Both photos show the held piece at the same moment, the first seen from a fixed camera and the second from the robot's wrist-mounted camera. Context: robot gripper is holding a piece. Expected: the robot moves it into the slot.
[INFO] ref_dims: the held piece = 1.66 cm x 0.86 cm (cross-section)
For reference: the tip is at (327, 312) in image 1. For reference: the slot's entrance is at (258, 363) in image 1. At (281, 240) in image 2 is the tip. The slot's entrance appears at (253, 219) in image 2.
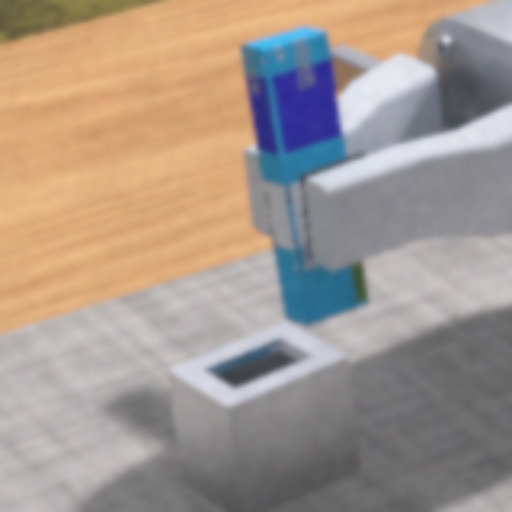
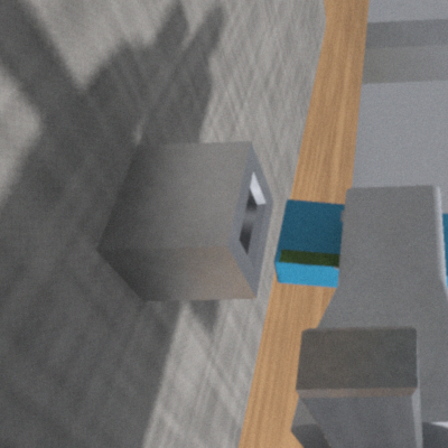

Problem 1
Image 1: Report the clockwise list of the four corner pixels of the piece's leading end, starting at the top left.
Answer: (285, 320), (347, 297), (369, 304), (307, 327)

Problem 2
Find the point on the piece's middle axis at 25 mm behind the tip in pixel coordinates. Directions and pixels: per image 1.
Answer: (310, 203)

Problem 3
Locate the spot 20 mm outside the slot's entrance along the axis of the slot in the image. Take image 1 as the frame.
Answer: (248, 281)

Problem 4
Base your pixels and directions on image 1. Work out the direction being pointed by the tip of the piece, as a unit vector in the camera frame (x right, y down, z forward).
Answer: [0.12, 0.94, 0.32]

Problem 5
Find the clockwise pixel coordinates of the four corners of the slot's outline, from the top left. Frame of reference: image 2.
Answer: (254, 181), (263, 204), (253, 259), (242, 237)

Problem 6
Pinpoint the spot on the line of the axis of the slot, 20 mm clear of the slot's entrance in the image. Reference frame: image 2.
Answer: (333, 217)

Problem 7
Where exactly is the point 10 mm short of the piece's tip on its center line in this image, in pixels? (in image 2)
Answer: (327, 244)

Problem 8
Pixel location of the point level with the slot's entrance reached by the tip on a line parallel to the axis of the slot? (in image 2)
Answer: (232, 241)

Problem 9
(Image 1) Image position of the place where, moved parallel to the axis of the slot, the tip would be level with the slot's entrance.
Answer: (332, 356)

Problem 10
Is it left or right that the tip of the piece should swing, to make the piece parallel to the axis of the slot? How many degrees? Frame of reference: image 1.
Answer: 3° left

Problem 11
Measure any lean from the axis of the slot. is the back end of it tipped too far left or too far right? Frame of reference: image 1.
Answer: left

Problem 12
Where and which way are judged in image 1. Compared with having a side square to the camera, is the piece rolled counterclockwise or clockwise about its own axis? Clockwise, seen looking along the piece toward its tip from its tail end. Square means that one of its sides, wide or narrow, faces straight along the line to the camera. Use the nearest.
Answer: Counterclockwise

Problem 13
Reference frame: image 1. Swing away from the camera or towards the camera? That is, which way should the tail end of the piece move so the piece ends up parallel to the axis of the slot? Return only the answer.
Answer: Towards

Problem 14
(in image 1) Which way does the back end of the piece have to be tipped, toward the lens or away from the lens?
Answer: Toward the lens
